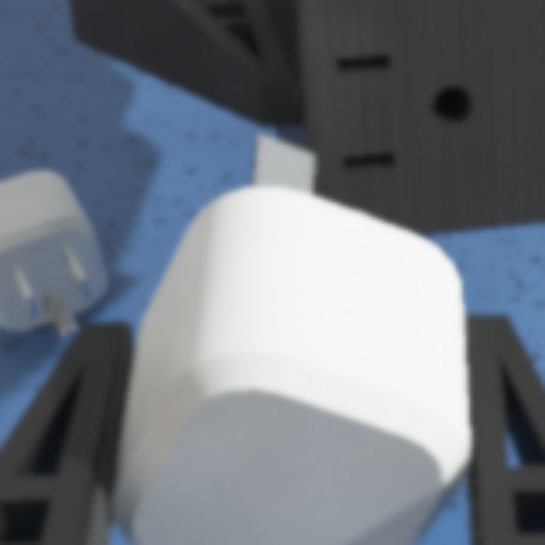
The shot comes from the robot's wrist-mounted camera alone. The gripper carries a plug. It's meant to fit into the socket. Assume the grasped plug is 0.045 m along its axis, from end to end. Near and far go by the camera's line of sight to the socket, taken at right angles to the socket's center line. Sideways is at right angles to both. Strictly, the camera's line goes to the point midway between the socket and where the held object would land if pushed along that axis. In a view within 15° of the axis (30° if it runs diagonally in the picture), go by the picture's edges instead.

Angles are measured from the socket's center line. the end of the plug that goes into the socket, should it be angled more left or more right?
left
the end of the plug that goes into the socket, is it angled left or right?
right
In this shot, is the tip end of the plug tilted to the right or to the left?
It's tilted to the right.
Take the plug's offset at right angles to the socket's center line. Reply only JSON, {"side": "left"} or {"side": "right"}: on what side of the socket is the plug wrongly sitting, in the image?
{"side": "left"}
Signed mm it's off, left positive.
16.0 mm
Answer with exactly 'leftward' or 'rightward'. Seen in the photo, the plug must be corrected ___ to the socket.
rightward
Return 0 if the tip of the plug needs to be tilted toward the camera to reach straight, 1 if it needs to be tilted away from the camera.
1
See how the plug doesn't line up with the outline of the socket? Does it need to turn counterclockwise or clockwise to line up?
counterclockwise
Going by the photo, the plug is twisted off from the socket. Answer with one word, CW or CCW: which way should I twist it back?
CCW
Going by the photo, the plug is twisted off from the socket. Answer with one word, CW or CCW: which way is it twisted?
CW
